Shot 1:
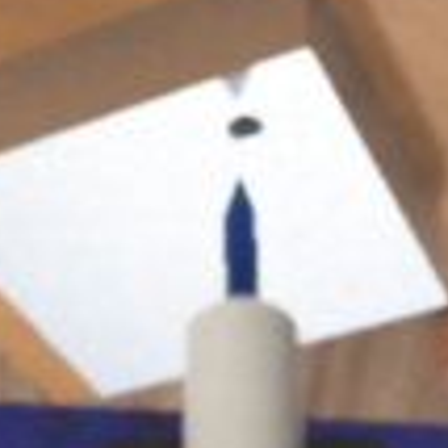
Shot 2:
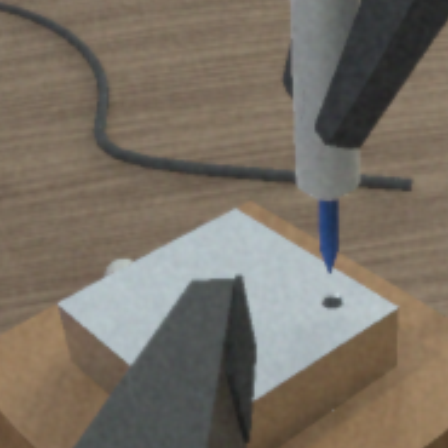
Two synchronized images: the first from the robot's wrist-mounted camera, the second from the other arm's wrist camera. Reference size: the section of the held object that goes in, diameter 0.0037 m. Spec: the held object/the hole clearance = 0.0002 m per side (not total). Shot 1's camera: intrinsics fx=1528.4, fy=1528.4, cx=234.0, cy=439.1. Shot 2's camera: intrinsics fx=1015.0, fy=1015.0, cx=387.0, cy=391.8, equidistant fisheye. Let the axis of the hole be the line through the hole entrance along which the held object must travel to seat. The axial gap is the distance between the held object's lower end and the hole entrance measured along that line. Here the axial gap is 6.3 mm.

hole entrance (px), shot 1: [245, 129]
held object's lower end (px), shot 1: [239, 174]
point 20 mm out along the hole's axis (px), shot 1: [248, 276]
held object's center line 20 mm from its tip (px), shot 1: [241, 328]
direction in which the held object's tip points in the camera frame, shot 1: [-0.01, -0.85, 0.53]
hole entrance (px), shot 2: [332, 301]
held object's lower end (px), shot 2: [329, 272]
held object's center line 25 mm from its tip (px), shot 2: [327, 158]
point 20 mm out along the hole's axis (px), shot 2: [330, 214]
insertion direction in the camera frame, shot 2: [-0.02, 0.72, 0.69]
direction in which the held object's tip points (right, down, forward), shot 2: [-0.02, 0.72, 0.69]
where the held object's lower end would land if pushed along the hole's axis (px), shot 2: [330, 299]
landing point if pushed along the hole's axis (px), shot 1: [239, 130]
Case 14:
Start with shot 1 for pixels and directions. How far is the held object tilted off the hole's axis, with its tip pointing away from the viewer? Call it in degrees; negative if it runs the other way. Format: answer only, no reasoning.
0
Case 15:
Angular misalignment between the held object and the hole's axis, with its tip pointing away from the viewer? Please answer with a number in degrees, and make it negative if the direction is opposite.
0
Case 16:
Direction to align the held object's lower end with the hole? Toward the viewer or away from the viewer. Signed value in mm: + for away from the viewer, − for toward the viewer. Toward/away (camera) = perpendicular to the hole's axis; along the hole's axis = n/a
-0.2
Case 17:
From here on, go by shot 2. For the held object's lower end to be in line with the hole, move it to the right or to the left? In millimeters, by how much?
0.4 mm right
